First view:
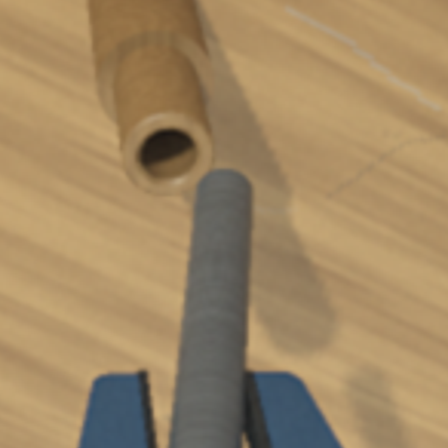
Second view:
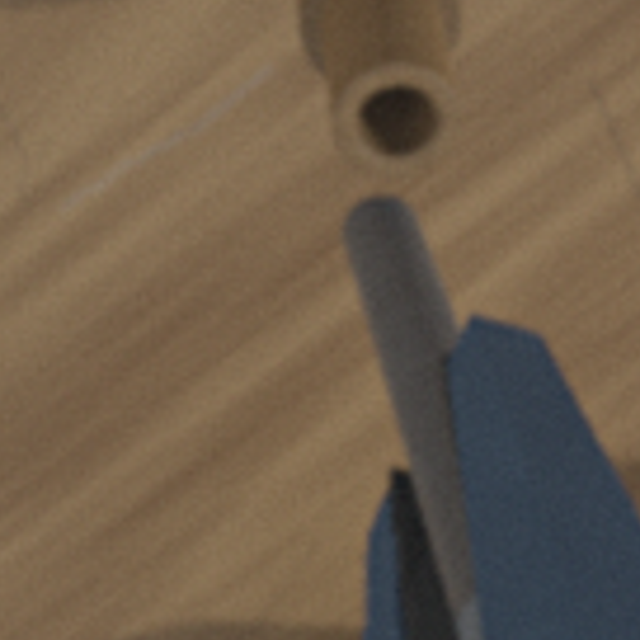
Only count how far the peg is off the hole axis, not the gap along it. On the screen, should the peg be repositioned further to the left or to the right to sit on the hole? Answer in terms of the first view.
It should be repositioned further to the left.
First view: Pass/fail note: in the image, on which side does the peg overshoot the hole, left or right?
Right
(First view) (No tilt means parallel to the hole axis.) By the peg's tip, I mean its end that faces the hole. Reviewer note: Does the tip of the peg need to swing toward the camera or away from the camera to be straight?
The tip needs to swing 2.4° toward the camera.
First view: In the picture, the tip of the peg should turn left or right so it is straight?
left
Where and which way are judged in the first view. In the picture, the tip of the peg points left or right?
right
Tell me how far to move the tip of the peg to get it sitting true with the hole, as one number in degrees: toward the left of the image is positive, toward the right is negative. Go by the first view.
8.3°
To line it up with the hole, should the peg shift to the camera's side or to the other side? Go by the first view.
the camera's side
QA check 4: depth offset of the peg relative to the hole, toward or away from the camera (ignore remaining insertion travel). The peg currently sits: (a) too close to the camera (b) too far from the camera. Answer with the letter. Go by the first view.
b
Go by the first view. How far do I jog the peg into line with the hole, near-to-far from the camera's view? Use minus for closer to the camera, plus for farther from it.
-1 mm
